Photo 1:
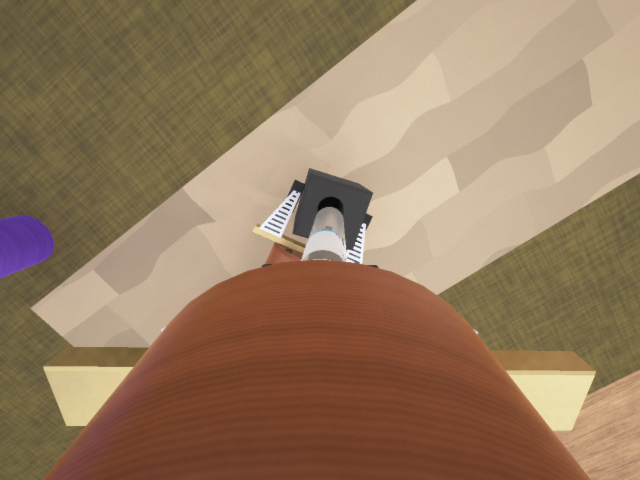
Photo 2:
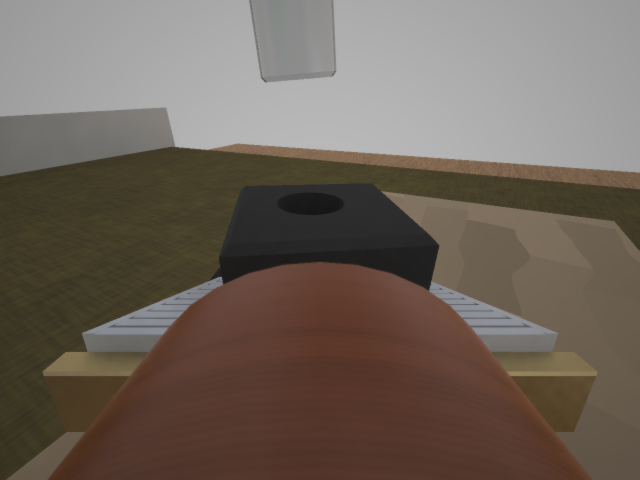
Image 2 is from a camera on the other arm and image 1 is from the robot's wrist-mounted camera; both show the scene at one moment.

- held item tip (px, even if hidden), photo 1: (329, 220)
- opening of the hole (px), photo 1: (330, 210)
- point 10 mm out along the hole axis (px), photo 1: (331, 212)
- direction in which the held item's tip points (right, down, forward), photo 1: [0.06, -0.29, 0.95]
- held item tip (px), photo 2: (299, 79)
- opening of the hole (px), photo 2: (310, 202)
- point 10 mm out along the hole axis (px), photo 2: (310, 167)
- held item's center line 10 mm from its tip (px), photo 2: (294, 26)
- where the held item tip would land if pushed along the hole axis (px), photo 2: (300, 204)
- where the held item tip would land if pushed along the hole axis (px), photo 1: (326, 210)
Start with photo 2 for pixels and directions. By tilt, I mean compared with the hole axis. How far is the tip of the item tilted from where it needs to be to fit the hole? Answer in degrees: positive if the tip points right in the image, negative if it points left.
+6°
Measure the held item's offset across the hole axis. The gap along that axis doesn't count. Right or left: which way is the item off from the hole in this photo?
It's off to the left.
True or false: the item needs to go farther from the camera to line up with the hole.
True
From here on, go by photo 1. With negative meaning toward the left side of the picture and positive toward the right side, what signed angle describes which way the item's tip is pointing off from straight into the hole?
+6°
